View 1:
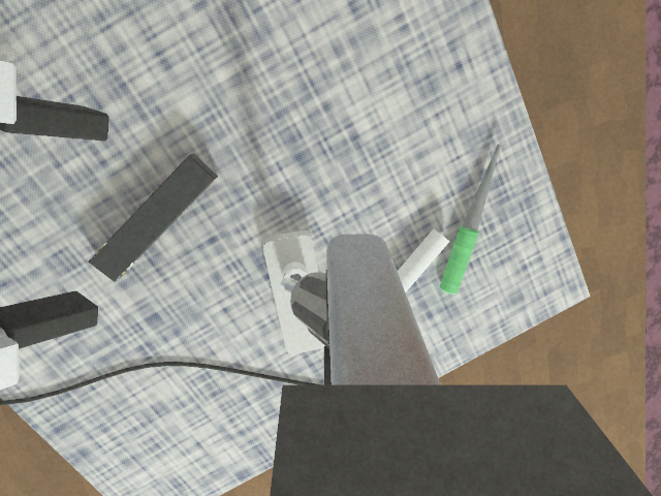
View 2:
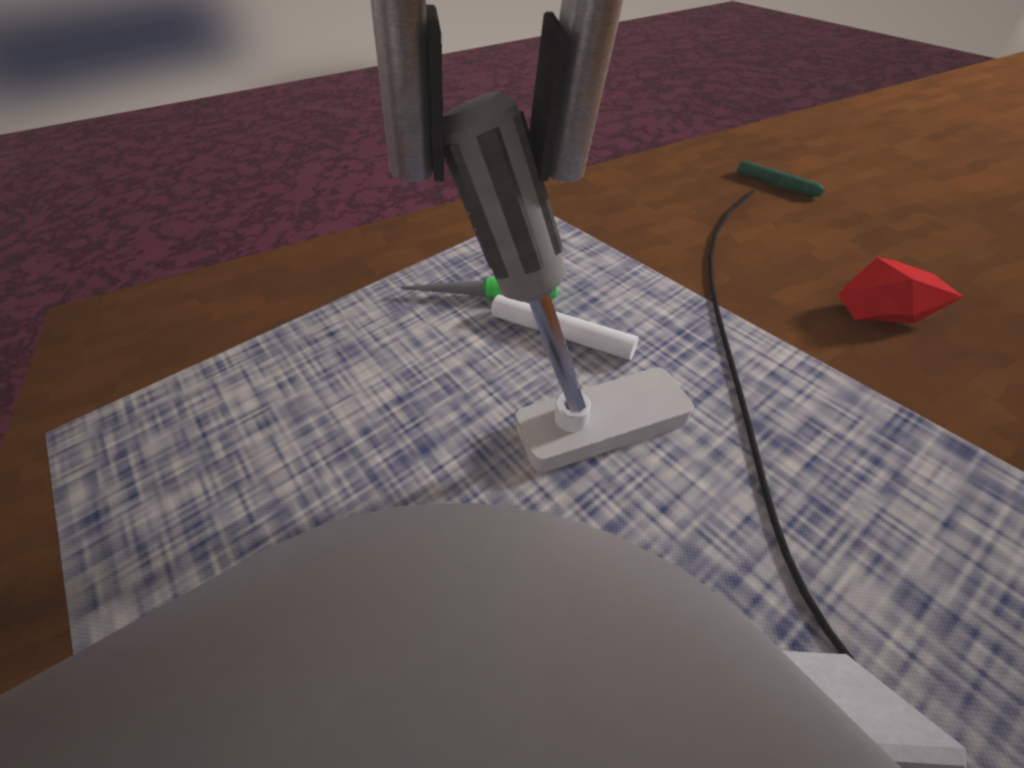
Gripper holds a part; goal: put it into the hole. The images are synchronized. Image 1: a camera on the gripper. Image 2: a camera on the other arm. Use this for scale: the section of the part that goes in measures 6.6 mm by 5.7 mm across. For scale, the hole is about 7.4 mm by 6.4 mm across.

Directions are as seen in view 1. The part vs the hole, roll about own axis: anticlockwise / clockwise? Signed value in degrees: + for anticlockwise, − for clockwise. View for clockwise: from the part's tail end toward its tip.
-10

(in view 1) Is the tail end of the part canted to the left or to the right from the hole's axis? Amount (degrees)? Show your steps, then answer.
Tip at (286, 283)
50 mm back along its center line: (316, 298)
If it were straight, that would be at (289, 337)
The difference has a component of 29.4 px to the right
At about 2.82 px/mm, that's 29.4 / 2.82 = 10.4 mm
Its tail end leans asin(10.4 / 50) = 12° that way, so its tip points to the left
Answer: 12 degrees right

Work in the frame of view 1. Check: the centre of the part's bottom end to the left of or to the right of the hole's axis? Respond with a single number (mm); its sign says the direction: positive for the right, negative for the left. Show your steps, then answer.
Tip at (286, 283), hole at (295, 280)
Gap along the axis ≈ 2.9 mm
Pushed straight in, it lands at (286, 281)
Its miss has a component of 9.1 px to the left
Scale that way ≈ 2.08 px/mm
Offset = 9.1 / 2.08 = 4.4 mm
Answer: -4.4

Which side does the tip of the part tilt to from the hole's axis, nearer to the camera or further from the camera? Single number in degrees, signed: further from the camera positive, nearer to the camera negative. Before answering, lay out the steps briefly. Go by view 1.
Tip at (286, 283)
50 mm back along its center line: (316, 298)
If it were straight, that would be at (289, 337)
The difference has a component of 32.1 px nearer to the camera
At about 2.53 px/mm, that's 32.1 / 2.53 = 12.7 mm
Its tail end leans asin(12.7 / 50) = 15° that way, so its tip points further from the camera
Answer: 15
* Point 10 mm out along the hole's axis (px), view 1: (296, 288)
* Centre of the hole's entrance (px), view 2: (573, 403)
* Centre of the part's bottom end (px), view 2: (577, 407)
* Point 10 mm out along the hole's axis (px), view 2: (574, 384)
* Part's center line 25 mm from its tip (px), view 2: (558, 352)
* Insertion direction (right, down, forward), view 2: [0.05, 0.66, 0.75]
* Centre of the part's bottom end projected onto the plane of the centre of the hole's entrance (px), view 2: (577, 412)

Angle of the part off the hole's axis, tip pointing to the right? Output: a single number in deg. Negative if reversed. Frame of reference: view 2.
18

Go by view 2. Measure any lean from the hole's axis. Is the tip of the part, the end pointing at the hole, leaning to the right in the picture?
Yes
